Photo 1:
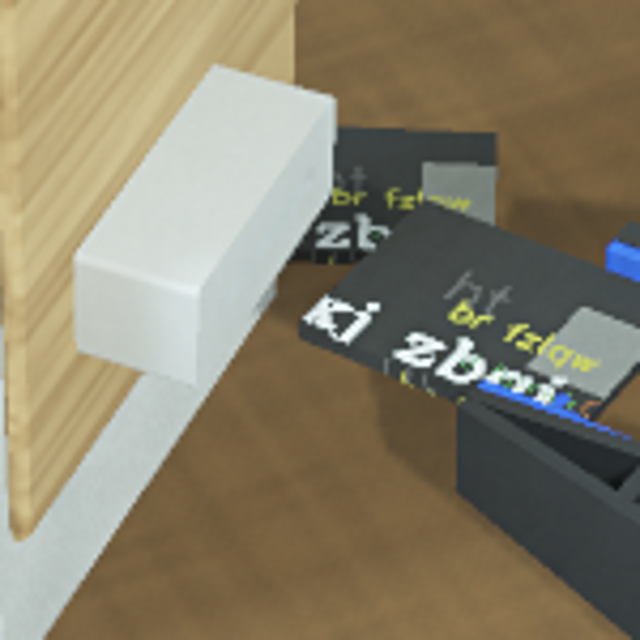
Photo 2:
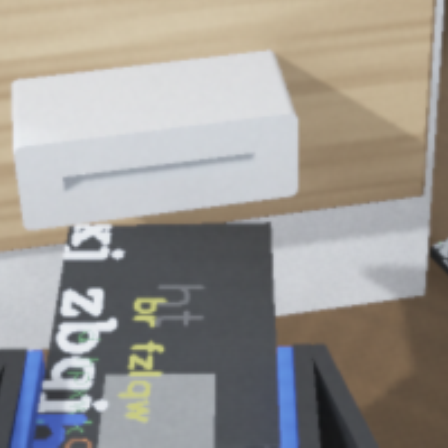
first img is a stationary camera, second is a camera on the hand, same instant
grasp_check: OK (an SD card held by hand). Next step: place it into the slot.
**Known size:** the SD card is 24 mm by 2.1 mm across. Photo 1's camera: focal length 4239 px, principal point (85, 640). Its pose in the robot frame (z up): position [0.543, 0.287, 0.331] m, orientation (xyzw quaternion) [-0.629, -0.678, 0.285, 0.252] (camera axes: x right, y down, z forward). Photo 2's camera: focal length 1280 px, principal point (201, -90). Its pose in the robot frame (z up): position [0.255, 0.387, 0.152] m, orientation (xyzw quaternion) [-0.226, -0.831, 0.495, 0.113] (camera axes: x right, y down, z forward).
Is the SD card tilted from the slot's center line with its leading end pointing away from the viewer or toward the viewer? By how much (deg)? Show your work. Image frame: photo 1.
If it were straight, the SD card would be seen about 74° from end-on
It's seen about 66° from end-on
Its back end leans 74 - 66 = 8° toward the viewer, so its leading end points away from the viewer
Answer: Away, 8 degrees

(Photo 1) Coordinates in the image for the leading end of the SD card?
(361, 267)

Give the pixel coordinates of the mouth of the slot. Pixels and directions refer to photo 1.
(267, 240)

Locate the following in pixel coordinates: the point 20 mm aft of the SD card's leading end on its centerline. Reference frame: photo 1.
(527, 333)

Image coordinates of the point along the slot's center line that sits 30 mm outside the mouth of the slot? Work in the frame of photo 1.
(536, 318)

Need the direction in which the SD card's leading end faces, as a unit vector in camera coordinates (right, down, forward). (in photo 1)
[-0.82, -0.38, 0.43]

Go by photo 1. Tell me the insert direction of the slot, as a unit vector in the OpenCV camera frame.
[-0.90, -0.30, 0.31]

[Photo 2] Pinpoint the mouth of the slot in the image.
(159, 172)

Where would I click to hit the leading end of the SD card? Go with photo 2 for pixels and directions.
(170, 229)

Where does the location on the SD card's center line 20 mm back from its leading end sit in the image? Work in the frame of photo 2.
(162, 359)

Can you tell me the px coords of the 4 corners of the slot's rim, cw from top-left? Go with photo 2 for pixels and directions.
(62, 176), (254, 152), (254, 167), (64, 191)

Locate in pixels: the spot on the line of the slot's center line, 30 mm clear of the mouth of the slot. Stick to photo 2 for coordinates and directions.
(193, 357)

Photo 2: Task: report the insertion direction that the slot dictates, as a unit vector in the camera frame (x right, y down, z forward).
[-0.15, -0.47, 0.87]

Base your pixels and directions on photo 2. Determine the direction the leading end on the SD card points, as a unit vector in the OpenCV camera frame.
[0.02, -0.46, 0.89]

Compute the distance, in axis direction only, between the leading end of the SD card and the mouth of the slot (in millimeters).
10.6 mm

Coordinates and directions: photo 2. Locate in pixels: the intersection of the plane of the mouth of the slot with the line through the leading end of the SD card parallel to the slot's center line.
(159, 171)

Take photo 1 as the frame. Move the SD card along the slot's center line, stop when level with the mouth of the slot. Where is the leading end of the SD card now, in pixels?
(267, 239)

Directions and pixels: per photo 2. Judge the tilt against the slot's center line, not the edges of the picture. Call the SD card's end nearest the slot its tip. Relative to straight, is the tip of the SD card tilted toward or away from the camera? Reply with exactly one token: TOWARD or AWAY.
AWAY

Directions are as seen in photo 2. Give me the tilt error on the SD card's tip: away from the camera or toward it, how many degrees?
Away from the camera, 3°
